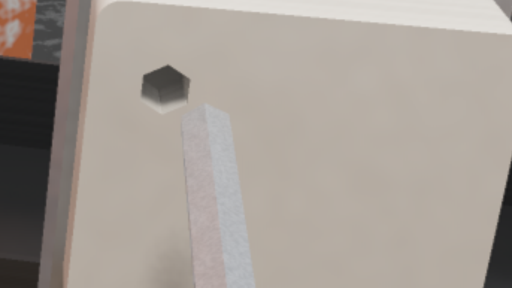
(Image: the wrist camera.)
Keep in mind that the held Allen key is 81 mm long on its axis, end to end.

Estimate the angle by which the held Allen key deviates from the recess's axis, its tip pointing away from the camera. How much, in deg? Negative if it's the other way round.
-1.5
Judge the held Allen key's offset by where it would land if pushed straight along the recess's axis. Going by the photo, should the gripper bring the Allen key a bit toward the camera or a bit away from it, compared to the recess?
A bit toward the camera, 1.1 mm.
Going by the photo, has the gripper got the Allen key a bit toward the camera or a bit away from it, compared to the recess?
A bit away from the camera, 1.1 mm.
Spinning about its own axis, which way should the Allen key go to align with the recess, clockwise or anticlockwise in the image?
It should go clockwise.
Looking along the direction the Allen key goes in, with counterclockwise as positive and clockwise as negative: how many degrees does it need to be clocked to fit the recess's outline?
-8.3°
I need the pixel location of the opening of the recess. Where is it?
(165, 89)
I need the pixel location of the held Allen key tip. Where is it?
(205, 126)
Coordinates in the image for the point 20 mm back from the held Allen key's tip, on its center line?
(216, 223)
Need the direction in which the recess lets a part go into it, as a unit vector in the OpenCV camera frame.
[0.02, -0.35, 0.94]
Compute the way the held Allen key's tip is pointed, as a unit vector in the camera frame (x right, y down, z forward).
[0.05, -0.38, 0.92]
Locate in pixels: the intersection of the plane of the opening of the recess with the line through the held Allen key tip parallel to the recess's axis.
(197, 92)
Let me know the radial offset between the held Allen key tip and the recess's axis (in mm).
3.6
